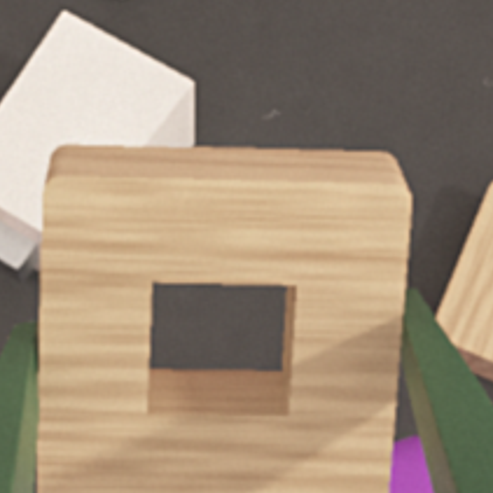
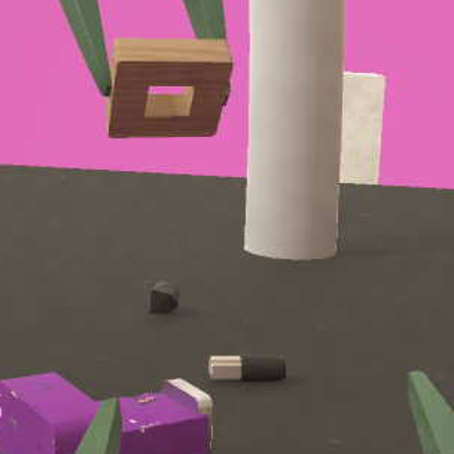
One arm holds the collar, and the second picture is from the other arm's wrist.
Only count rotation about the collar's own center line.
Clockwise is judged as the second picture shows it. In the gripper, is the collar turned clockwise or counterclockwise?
Counterclockwise
